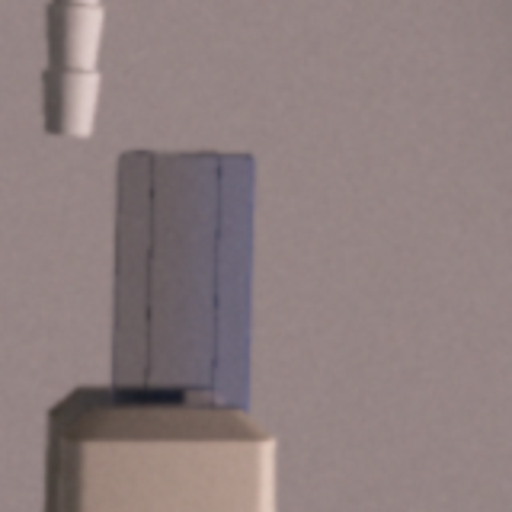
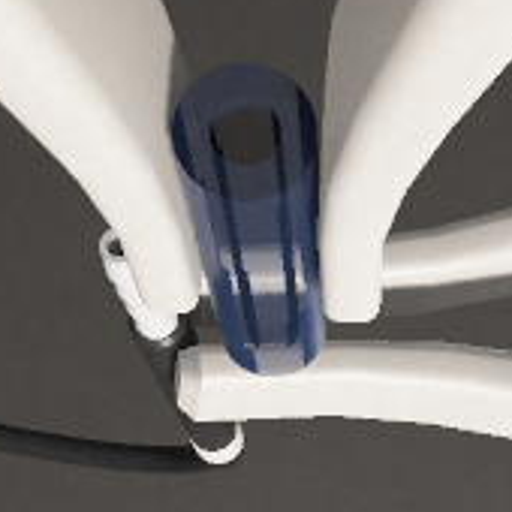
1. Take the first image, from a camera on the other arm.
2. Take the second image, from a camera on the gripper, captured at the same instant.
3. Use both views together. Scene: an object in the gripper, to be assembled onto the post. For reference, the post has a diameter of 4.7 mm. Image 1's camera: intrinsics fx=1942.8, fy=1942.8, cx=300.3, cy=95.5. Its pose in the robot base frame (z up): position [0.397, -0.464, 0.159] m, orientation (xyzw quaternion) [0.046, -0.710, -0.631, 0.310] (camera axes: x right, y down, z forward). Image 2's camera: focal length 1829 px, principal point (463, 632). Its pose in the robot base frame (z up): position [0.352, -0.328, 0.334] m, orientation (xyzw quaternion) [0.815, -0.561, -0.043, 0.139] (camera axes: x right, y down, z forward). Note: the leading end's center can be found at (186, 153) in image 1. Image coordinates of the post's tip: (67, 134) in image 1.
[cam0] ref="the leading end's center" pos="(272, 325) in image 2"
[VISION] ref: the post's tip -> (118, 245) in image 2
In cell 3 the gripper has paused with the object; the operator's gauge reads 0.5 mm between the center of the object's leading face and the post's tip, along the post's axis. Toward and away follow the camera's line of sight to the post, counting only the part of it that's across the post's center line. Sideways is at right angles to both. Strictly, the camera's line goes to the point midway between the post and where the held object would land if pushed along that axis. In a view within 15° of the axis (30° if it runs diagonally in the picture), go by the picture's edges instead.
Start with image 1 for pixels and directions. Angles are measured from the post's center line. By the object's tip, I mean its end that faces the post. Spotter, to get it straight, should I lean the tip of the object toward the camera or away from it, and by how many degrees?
Toward the camera, 4°
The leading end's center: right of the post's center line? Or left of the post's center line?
Right
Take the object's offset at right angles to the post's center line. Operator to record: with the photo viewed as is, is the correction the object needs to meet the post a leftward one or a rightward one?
Leftward
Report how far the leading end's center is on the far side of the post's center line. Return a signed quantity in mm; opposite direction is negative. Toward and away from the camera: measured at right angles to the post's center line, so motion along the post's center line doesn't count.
-14.4
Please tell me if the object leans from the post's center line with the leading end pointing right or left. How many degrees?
Left, 2°
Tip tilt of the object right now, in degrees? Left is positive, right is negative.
+2°
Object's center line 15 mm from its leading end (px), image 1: (181, 355)
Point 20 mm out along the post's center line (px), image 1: (53, 378)
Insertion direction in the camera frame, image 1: [0.06, -1.00, -0.01]
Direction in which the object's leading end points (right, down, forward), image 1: [0.02, -1.00, 0.05]
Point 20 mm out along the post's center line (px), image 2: (74, 158)
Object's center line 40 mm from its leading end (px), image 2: (249, 161)
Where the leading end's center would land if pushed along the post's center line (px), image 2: (273, 327)
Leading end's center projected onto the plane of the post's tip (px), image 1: (186, 146)
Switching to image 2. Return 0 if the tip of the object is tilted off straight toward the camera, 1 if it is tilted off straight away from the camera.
1
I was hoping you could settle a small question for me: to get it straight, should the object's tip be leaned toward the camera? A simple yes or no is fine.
Yes
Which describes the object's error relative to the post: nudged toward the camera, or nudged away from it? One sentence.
It's nudged toward the camera.
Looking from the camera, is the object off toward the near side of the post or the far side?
Near side
